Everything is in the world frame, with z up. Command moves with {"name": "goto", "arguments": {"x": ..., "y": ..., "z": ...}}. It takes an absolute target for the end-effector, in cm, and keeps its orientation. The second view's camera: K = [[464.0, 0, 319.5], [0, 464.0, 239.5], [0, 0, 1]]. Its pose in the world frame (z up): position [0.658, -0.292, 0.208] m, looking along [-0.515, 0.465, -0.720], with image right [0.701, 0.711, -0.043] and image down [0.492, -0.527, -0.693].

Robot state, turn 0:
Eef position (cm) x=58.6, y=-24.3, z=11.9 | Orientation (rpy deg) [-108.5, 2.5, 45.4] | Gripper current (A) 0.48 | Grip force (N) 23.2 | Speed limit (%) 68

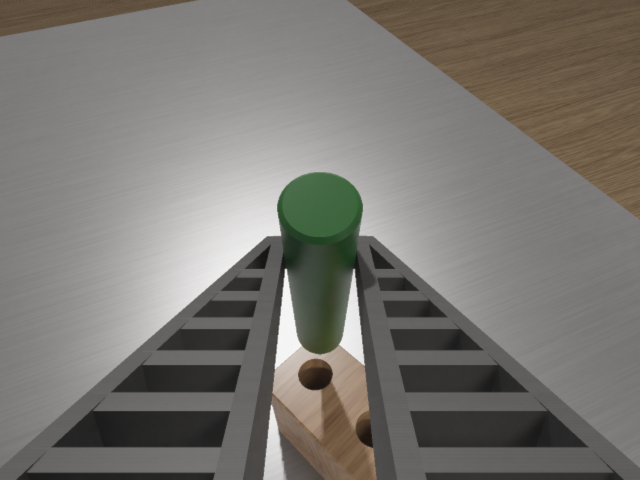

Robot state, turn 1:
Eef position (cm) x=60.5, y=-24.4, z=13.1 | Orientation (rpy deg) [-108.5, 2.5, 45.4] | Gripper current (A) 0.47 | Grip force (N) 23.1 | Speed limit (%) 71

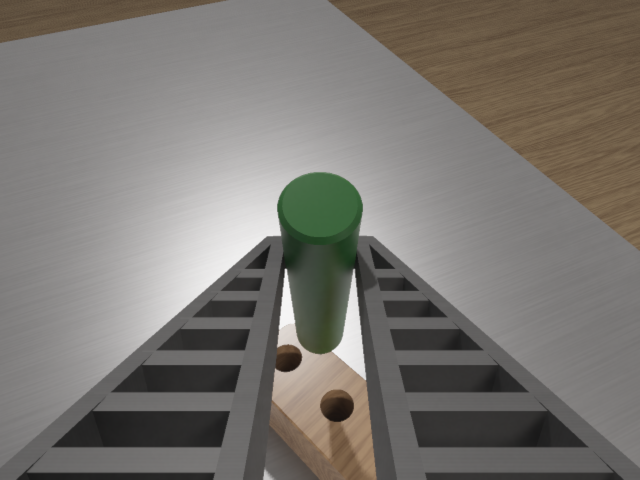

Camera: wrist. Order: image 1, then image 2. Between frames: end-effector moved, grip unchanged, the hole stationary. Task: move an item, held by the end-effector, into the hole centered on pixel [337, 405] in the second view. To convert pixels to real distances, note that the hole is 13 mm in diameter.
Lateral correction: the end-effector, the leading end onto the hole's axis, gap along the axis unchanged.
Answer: {"name": "goto", "arguments": {"x": 61.8, "y": -24.9, "z": 13.1}}
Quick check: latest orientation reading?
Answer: [-108.5, 2.5, 45.4]
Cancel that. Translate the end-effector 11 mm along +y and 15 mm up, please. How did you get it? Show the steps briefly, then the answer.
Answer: Now at x=60.5, y=-24.4, z=13.1
Move by x=0.0, y=1.1, z=1.5
x: 60.5 + 0.0 = 60.5
y: -24.4 + 1.1 = -23.3
z: 13.1 + 1.5 = 14.6
Answer: {"name": "goto", "arguments": {"x": 60.5, "y": -23.3, "z": 14.6}}
